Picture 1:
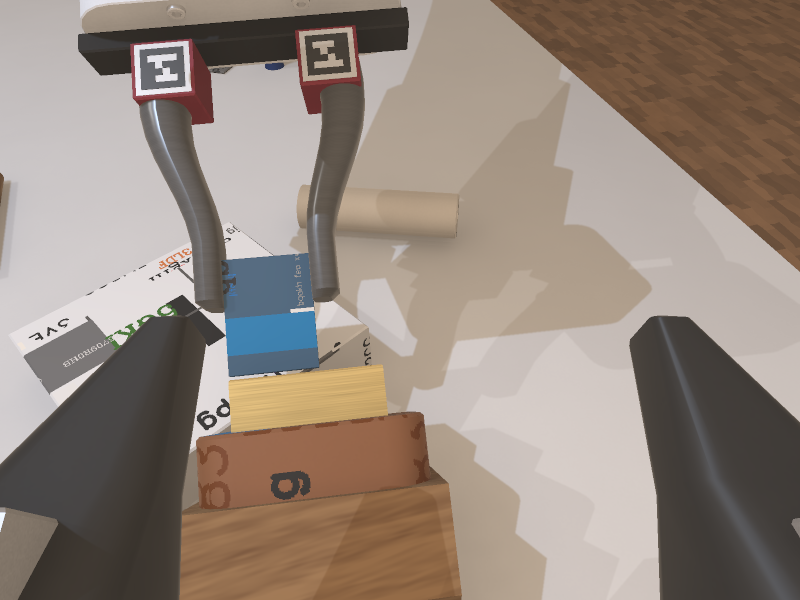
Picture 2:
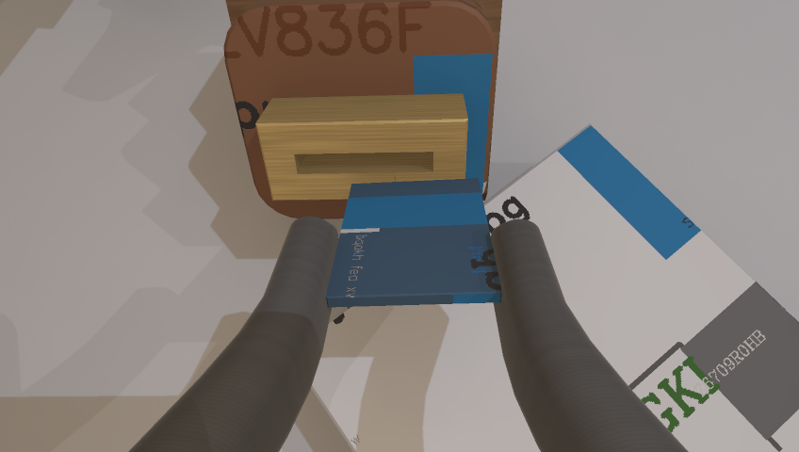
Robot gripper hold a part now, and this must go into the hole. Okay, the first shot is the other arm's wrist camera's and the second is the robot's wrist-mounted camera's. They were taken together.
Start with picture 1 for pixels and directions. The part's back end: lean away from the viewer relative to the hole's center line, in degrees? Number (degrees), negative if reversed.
-1

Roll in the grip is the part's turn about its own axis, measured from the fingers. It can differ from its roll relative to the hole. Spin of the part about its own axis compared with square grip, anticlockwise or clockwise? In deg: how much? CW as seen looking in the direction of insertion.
anticlockwise, 4°

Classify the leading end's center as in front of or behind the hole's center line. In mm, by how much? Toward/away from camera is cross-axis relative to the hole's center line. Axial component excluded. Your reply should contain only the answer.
behind, 5.1 mm

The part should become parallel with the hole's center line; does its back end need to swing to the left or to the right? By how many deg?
0°

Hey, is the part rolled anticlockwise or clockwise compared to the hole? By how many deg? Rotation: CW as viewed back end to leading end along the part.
anticlockwise, 2°
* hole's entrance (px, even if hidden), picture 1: [309, 373]
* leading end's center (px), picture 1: [274, 372]
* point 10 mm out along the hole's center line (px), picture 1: [306, 336]
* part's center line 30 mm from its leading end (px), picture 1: [266, 264]
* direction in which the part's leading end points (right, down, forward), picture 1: [0.11, 0.98, -0.15]
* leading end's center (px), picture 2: [414, 185]
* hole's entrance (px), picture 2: [364, 163]
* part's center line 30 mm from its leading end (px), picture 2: [413, 290]
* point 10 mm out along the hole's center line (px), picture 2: [358, 190]
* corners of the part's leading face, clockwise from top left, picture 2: [351, 183], [478, 177], [478, 187], [353, 192]
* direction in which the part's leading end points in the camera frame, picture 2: [0.03, -0.56, 0.83]
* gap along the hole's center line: 1.6 mm
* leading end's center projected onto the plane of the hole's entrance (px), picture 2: [414, 180]
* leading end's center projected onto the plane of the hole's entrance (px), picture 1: [275, 378]
